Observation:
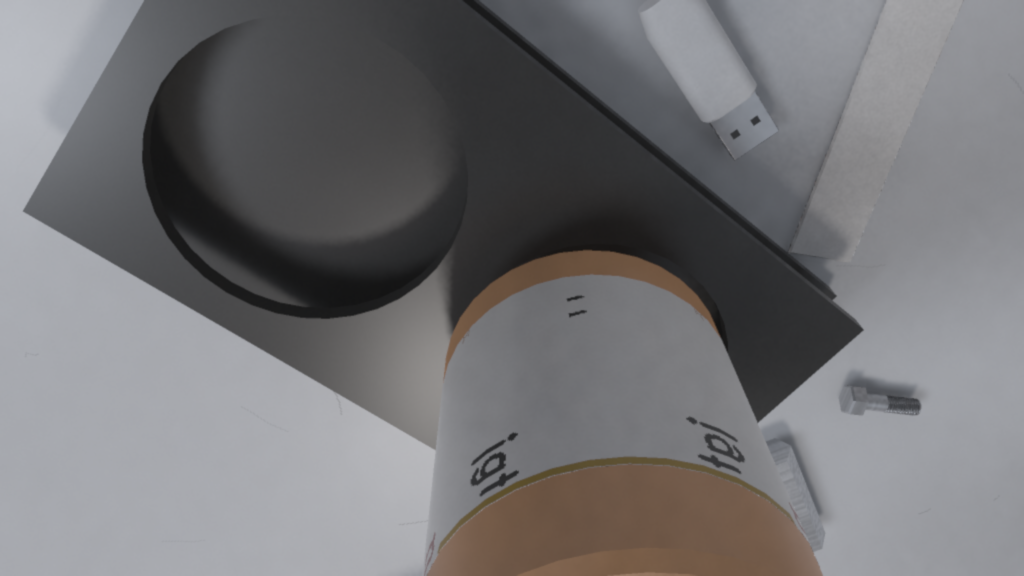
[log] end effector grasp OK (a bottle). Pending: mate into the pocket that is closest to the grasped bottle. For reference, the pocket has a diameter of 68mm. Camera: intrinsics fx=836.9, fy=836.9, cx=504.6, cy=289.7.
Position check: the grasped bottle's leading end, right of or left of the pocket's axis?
left
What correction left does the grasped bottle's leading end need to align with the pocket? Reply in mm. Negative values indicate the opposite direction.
-1.6
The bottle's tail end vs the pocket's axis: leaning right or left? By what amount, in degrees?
left, 2 deg
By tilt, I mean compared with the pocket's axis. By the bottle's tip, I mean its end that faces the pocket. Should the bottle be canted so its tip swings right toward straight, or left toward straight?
Left
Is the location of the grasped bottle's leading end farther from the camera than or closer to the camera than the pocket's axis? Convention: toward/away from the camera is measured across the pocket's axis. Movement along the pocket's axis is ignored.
closer
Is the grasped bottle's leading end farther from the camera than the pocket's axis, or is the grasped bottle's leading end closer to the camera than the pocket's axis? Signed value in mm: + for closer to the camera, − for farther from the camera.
9.0
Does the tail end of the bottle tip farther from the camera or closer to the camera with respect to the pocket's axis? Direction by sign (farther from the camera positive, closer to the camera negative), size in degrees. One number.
-1
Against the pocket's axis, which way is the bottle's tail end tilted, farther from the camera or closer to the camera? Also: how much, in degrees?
closer, 1 deg
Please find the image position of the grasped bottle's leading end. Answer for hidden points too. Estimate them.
(582, 369)
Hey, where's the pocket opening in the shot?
(589, 369)
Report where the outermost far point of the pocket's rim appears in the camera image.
(612, 473)
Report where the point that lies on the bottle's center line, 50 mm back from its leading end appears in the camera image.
(606, 531)
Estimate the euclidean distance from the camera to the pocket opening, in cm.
20.6 cm
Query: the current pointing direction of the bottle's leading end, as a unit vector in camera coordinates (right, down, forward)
[0.00, -0.48, 0.88]
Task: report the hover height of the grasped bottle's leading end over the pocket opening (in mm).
12.1 mm
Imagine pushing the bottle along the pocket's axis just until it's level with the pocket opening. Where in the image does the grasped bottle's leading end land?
(575, 340)
